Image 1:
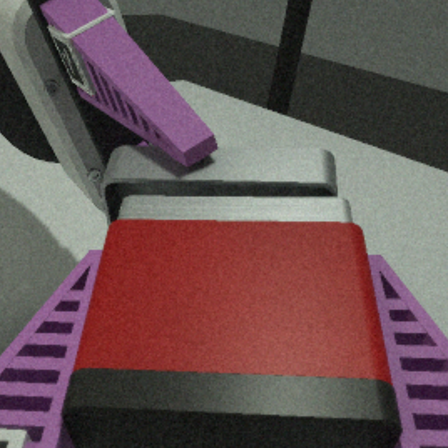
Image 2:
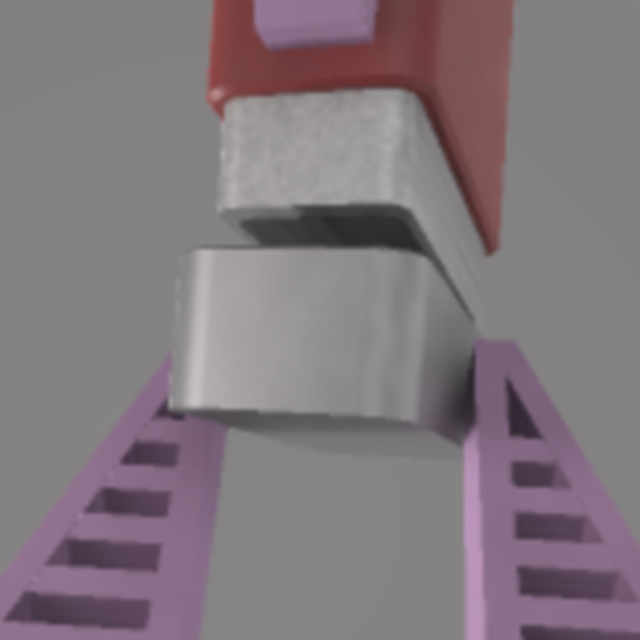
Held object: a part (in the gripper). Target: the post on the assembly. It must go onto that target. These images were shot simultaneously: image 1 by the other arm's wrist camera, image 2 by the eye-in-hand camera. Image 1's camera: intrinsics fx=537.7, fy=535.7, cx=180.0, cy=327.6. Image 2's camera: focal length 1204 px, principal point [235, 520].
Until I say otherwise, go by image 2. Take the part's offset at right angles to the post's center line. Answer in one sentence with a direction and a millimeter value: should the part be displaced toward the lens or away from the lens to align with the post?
It should be displaced 4.4 mm away from the lens.
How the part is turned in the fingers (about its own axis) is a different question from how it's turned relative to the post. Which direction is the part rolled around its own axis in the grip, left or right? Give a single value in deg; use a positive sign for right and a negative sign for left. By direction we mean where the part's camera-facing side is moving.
-13
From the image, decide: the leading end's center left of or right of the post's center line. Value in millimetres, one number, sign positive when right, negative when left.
-0.6
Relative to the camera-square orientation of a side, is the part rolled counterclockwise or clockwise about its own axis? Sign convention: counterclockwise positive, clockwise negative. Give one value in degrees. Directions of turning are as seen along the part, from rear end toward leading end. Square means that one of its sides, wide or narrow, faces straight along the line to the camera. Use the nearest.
13
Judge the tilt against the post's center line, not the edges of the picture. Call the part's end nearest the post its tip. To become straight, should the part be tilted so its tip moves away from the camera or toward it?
It should be tilted so its tip moves away from the camera.
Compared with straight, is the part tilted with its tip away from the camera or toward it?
It's tilted with its tip toward the camera.
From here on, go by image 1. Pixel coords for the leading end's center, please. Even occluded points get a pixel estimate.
[215, 216]
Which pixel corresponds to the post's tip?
[233, 225]
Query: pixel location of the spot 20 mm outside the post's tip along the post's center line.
[234, 177]
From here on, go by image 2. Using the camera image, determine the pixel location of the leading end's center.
[362, 310]
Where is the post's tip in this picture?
[370, 281]
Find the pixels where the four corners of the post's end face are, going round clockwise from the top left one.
[209, 208], [406, 201], [483, 333], [346, 333]
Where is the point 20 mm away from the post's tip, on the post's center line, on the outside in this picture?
[358, 464]
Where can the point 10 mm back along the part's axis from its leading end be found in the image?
[355, 405]
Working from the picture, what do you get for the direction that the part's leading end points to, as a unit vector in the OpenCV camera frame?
[0.08, -1.00, -0.01]
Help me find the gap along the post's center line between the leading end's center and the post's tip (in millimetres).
4.1 mm
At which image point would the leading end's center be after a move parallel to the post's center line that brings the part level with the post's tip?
[365, 271]
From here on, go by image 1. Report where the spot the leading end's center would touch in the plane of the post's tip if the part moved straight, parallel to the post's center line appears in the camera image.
[215, 226]
